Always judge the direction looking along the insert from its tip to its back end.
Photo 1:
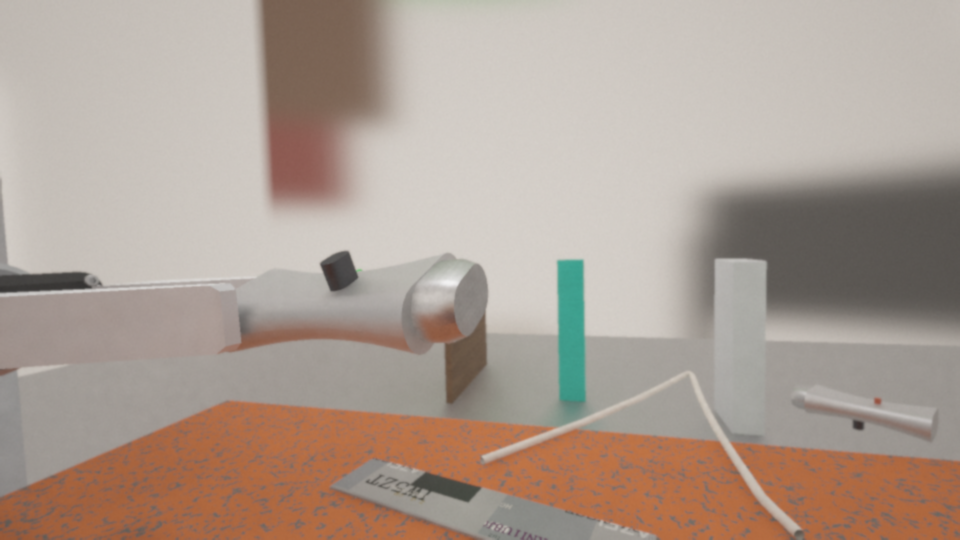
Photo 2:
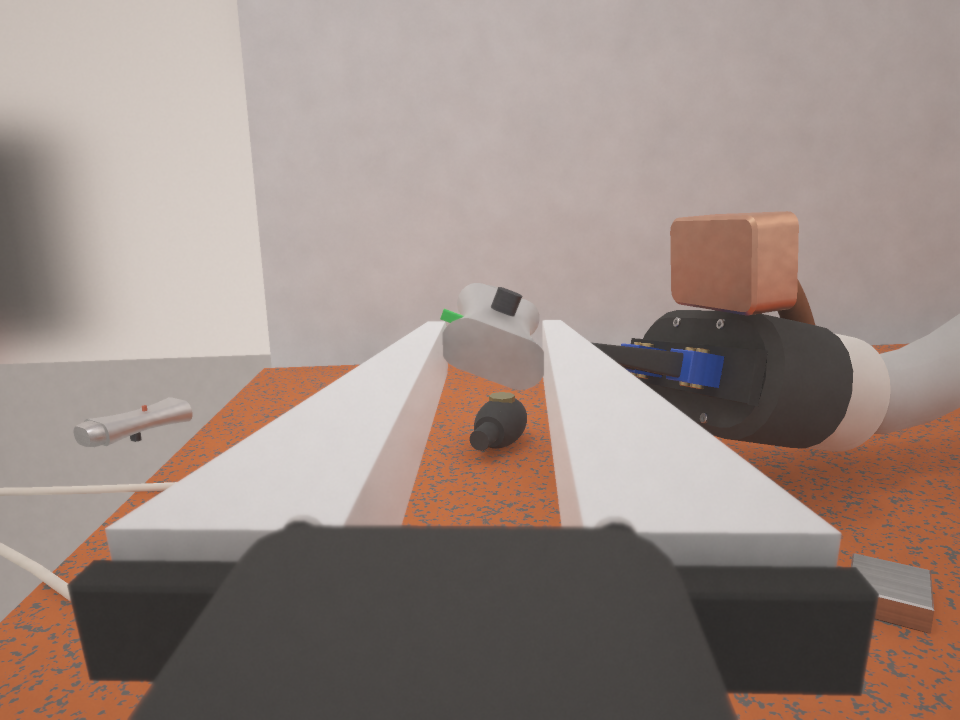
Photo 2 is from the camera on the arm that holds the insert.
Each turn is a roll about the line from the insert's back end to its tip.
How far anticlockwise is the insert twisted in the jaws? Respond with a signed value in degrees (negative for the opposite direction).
22
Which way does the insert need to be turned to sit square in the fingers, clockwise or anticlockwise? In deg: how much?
clockwise, 22 degrees
